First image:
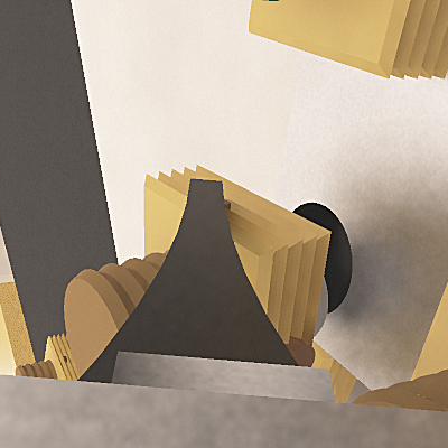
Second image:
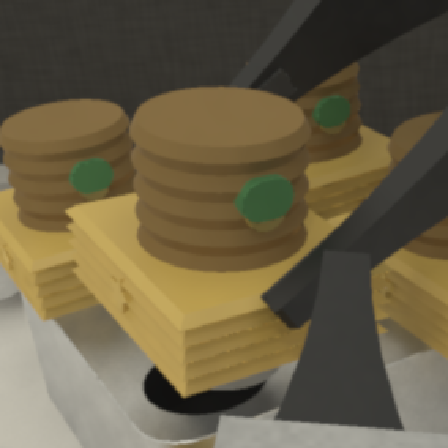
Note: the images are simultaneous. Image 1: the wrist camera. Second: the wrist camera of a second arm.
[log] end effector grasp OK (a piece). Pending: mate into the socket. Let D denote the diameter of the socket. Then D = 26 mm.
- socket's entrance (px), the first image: (312, 259)
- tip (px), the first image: (291, 289)
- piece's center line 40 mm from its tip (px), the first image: (137, 338)
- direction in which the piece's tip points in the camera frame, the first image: [0.84, -0.27, 0.46]
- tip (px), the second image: (224, 356)
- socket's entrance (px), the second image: (205, 378)
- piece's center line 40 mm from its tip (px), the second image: (221, 166)
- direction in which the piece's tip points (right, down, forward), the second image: [-0.04, 0.81, 0.58]
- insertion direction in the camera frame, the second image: [0.07, 0.82, 0.57]
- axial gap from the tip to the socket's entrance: 7.0 mm
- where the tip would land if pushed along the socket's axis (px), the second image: (229, 384)
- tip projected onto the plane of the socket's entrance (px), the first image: (315, 285)
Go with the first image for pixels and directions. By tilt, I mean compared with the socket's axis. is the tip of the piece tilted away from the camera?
yes
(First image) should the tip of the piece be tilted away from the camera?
no
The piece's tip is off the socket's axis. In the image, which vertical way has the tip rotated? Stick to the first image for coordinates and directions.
Up
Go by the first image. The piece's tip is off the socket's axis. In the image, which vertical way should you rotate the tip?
Down
